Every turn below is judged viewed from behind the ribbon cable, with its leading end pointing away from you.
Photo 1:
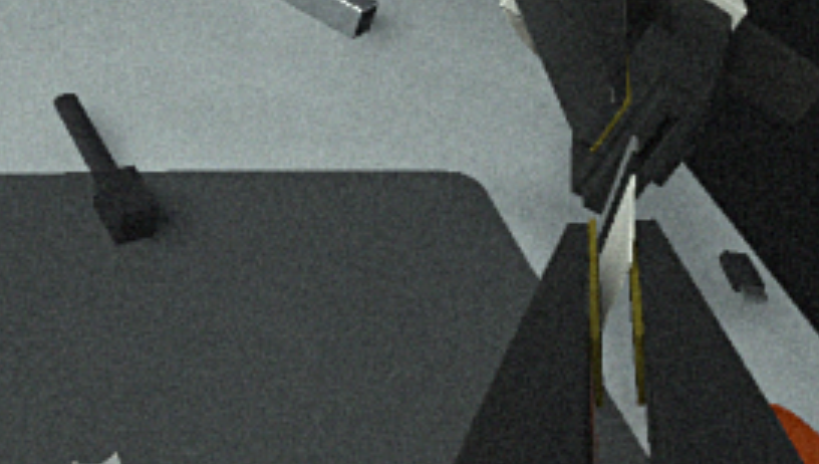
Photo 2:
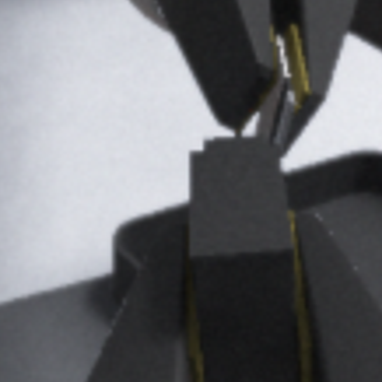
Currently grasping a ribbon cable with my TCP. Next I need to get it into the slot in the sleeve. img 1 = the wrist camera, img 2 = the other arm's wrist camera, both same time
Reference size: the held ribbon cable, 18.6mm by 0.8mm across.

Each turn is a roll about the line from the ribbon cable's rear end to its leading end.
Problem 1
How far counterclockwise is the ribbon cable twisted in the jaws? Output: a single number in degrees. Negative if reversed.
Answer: -19
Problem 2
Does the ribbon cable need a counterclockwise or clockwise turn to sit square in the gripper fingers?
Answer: Counterclockwise
